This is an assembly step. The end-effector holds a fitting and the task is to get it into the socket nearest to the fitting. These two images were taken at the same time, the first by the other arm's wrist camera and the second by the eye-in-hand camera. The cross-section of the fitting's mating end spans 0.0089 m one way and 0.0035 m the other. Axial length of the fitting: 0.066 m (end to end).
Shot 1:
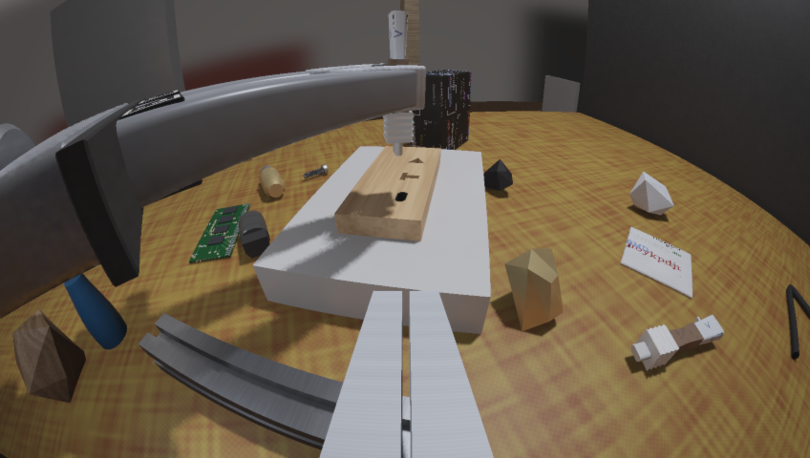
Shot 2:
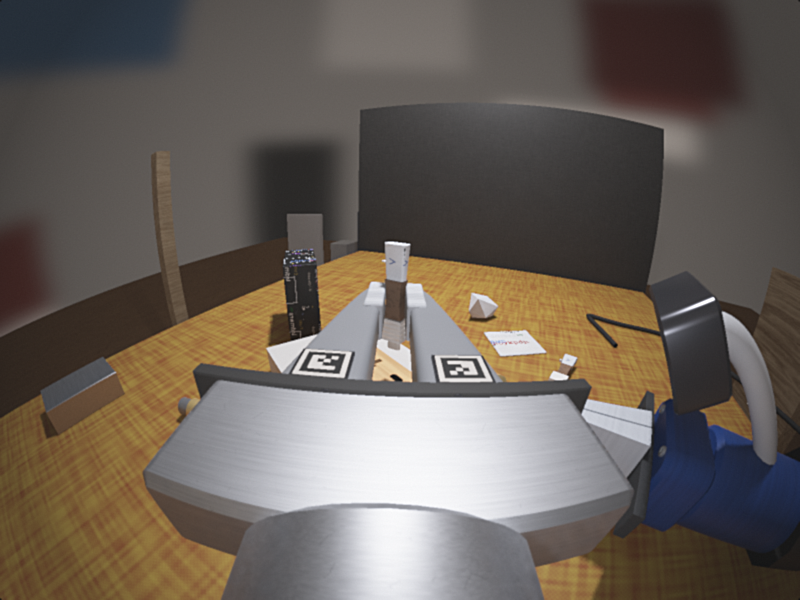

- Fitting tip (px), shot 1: [397, 153]
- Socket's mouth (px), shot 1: [401, 196]
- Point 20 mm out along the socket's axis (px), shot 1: [400, 159]
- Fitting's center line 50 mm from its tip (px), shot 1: [397, 47]
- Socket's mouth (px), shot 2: [396, 378]
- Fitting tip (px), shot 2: [394, 348]
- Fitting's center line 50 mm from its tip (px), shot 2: [396, 270]
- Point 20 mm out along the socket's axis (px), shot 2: [396, 352]
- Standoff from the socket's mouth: 23 mm
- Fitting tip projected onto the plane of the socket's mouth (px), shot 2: [393, 377]
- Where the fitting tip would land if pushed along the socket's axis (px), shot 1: [399, 195]
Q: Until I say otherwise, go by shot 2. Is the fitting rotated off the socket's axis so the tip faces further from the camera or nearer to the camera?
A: Nearer
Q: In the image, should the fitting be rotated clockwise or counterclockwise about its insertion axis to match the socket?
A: clockwise
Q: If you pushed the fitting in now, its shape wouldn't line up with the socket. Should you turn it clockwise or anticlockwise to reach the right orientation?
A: Turn it clockwise.
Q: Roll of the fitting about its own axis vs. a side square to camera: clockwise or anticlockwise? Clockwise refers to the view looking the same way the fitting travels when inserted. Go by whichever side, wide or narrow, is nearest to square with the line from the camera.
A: Clockwise
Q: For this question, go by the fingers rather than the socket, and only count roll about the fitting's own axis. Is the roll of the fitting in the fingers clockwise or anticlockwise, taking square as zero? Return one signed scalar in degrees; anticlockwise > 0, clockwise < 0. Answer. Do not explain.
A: -31.3
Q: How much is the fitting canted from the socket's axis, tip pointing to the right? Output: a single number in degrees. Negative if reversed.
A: -0.6
